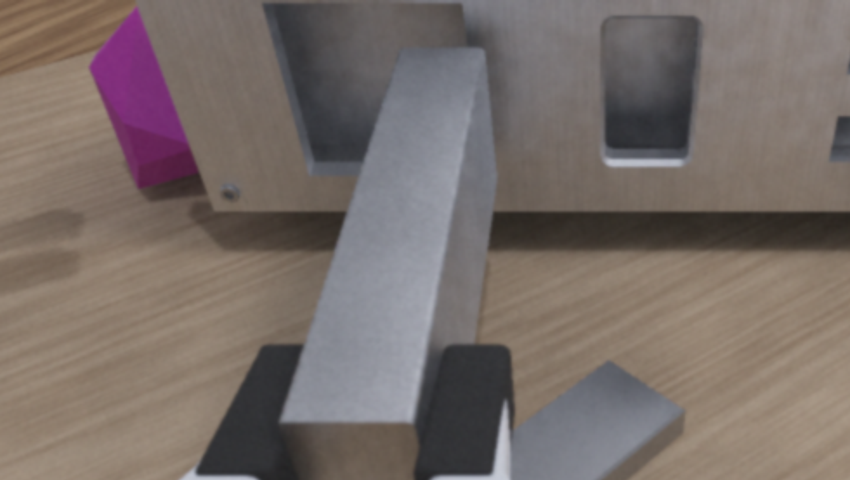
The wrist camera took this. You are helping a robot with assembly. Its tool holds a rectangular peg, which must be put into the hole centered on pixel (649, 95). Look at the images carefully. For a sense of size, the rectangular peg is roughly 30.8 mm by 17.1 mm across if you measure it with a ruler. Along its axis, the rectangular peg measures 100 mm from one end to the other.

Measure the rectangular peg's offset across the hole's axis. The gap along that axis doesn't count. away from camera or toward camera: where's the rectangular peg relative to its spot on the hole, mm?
away from camera, 6 mm
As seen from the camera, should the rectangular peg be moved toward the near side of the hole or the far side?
near
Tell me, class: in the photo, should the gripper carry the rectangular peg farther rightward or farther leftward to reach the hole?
It should carry it farther rightward.
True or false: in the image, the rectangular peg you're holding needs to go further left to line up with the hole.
False
